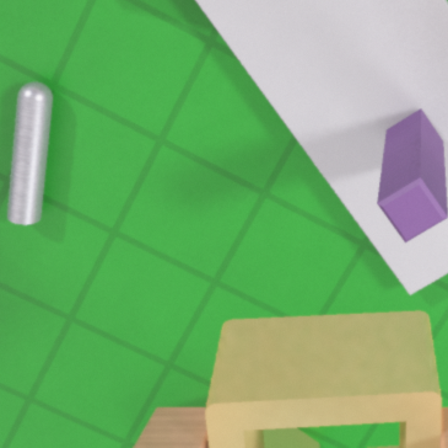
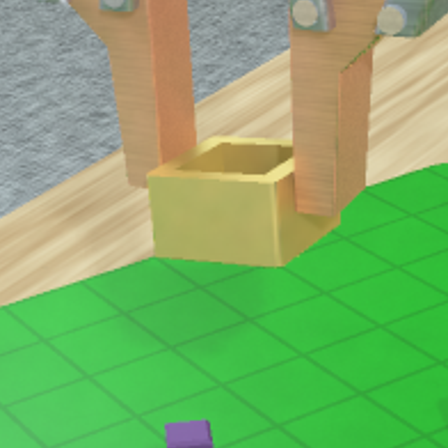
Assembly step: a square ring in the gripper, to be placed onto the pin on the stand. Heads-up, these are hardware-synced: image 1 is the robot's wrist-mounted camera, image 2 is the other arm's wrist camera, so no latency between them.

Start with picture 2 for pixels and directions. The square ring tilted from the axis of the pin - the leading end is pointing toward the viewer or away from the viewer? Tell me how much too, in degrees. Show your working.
If it were straight, the square ring would be seen about 65° from end-on
It's seen about 72° from end-on
Its tail end leans 72 - 65 = 7° away from the viewer, so its leading end points toward the viewer
So: Toward, 7°
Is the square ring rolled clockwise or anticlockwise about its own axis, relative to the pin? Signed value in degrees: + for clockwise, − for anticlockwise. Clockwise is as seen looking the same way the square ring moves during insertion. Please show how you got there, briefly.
Across its leading end, its midline runs from [187, 235] to [313, 245]
Matched to the pin, that would run from [178, 248] to [319, 232]
So it's rolled about 33° clockwise
So: +33
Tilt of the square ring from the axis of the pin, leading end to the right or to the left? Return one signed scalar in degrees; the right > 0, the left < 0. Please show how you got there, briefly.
Leading end at [248, 240]
10 mm back along its center line: [244, 188]
If it were straight, that would be at [246, 190]
The difference has a component of 1.5 px to the left
At about 5.45 px/mm, that's 1.5 / 5.45 = 0.3 mm
Its tail end leans asin(0.3 / 10) = 2° that way, so its leading end points to the right
So: +2
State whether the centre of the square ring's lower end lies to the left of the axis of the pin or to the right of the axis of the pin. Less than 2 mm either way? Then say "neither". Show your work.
Leading end at [248, 240], pin at [188, 430]
Gap along the axis ≈ 38.7 mm
Pushed straight on, it lands at [258, 418]
Its miss has a component of 70.4 px to the right
Scale that way ≈ 5.07 px/mm
Offset = 70.4 / 5.07 = 13.9 mm
So: Right
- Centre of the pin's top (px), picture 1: [412, 212]
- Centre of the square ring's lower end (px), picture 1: [330, 396]
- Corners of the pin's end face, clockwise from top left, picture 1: [382, 206], [418, 184], [442, 218], [406, 239]
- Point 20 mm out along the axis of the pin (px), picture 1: [410, 266]
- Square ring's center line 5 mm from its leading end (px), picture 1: [329, 422]
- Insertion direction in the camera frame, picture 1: [0.00, -0.31, 0.95]
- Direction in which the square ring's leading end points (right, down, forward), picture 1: [-0.08, -0.39, 0.92]
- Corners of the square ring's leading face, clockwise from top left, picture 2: [152, 257], [220, 214], [343, 223], [281, 269]
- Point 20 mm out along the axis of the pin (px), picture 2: [181, 341]
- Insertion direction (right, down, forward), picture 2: [0.08, 0.87, 0.49]
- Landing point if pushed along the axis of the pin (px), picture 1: [352, 262]
